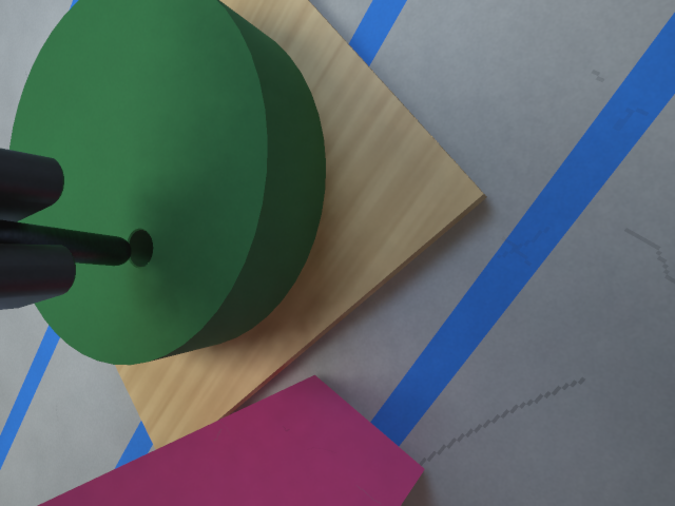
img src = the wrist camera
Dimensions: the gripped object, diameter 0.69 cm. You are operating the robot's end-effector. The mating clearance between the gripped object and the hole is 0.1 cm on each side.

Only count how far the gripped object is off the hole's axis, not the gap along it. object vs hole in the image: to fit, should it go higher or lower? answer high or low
high
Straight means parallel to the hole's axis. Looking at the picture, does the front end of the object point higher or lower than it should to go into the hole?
lower
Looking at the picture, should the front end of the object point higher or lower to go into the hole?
higher
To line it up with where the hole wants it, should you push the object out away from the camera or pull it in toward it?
Pull in
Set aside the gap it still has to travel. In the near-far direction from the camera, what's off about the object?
It's too far from the camera.
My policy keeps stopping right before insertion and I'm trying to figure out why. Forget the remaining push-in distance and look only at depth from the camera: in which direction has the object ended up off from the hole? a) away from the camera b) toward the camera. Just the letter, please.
a
